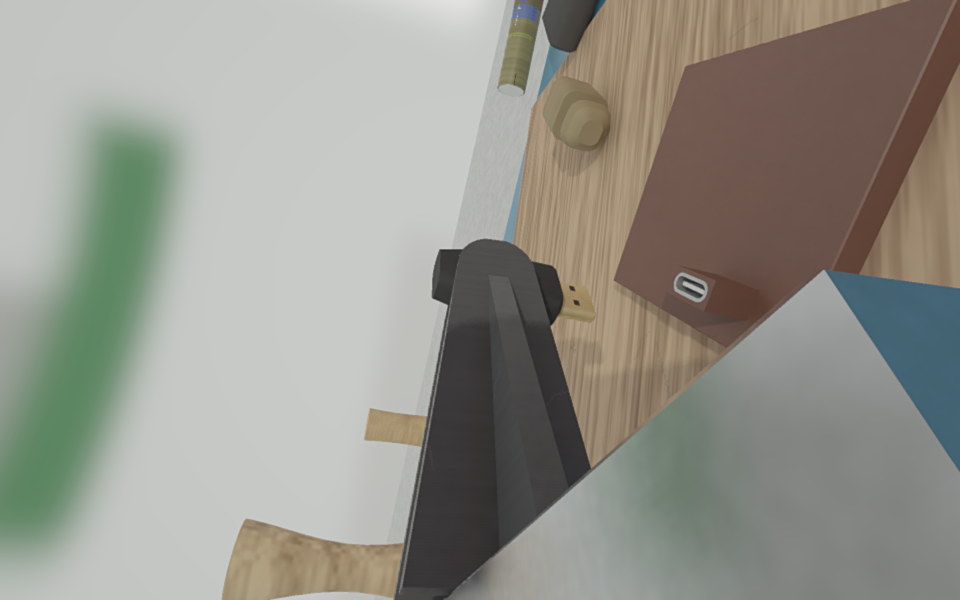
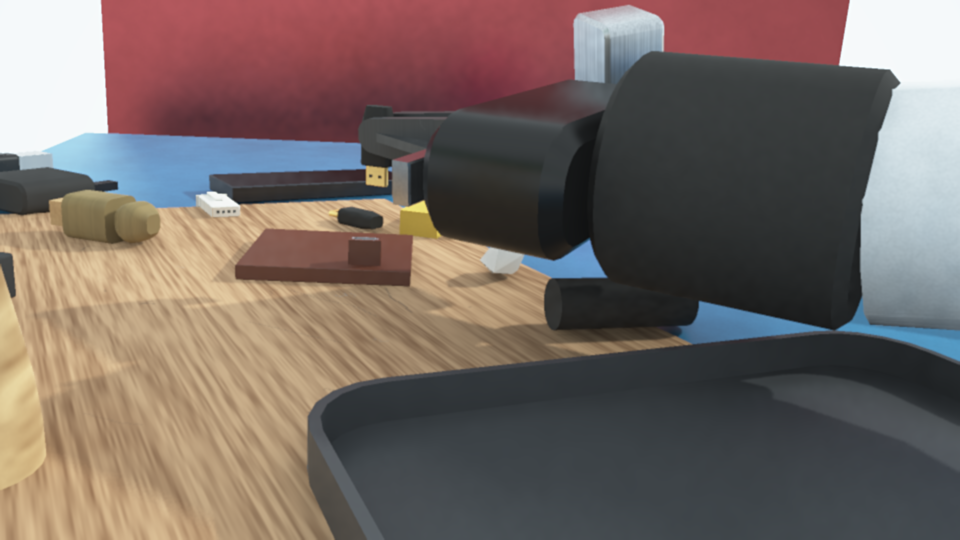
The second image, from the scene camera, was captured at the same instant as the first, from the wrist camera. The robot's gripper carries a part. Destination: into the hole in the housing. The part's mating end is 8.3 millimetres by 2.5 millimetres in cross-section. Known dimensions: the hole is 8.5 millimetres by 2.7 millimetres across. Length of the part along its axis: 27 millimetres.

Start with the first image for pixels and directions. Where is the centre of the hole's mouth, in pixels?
(690, 286)
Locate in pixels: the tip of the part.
(588, 304)
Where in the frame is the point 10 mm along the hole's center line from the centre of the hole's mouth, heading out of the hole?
(643, 276)
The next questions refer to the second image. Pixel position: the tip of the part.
(376, 185)
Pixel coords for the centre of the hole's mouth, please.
(365, 238)
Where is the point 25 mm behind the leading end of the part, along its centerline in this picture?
(378, 112)
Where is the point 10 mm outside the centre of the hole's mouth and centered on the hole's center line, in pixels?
(366, 211)
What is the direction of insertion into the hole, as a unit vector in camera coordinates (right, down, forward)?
[-0.06, 0.96, 0.26]
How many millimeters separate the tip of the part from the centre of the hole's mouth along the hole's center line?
21 mm
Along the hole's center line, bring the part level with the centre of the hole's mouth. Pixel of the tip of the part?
(375, 243)
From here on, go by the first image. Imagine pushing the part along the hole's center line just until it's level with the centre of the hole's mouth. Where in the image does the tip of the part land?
(690, 324)
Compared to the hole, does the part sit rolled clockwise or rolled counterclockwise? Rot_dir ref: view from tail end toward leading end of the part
clockwise
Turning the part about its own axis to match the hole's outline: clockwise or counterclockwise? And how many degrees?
counterclockwise, 25.3°
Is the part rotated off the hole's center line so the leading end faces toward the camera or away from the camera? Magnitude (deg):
0.0°
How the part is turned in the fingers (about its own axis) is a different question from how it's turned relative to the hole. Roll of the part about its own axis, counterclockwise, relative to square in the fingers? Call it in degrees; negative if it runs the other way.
9.0
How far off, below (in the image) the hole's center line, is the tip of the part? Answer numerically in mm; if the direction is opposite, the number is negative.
7
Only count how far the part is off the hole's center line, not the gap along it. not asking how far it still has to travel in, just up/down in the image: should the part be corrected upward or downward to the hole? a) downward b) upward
b
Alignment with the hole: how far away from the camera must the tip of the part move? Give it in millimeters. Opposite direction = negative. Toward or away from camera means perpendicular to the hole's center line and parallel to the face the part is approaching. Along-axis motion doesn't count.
3
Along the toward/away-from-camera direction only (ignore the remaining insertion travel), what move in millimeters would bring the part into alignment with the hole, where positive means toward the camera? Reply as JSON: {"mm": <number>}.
{"mm": -3}
